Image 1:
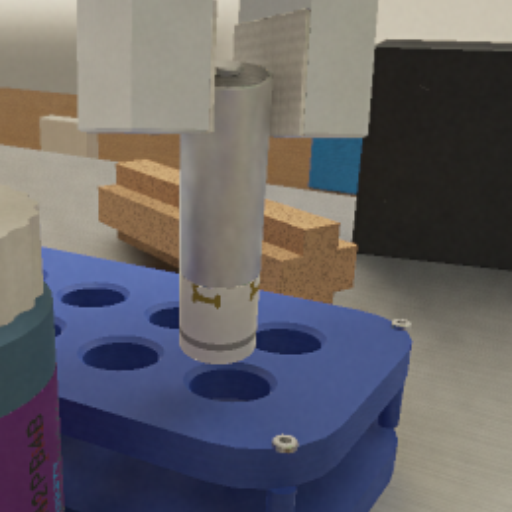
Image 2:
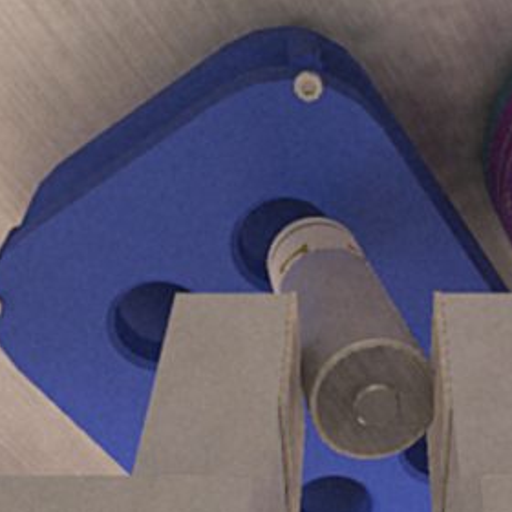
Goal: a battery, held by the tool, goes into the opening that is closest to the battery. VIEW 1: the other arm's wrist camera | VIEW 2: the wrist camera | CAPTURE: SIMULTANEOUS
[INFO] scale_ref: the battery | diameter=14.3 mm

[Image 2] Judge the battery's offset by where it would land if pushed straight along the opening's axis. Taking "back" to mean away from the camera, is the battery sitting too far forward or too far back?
too far forward
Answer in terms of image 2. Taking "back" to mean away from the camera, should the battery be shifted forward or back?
back
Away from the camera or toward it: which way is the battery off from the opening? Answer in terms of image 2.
toward
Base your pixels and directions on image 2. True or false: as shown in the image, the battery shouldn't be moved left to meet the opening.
False
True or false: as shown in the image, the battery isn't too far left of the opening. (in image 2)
True
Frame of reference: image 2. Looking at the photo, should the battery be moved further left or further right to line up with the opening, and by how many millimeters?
Further left, 4.1 mm
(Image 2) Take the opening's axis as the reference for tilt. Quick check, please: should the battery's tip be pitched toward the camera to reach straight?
Yes
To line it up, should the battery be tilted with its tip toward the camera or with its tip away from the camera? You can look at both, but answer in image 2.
Tilt it 9° with its tip toward the camera.
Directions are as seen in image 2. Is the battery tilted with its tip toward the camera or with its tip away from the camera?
It's tilted 9° with its tip away from the camera.
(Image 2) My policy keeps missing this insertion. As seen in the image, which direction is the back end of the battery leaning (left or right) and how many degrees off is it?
Right, 6 degrees
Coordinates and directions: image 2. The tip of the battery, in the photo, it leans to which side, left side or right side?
left
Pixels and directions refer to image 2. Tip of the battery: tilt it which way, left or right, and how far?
6° to the right
